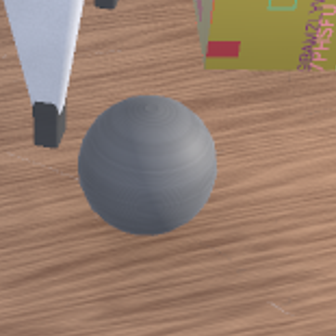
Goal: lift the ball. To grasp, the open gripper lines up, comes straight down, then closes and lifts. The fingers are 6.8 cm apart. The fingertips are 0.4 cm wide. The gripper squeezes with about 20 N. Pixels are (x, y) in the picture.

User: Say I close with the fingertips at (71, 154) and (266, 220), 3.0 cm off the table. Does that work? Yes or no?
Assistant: No
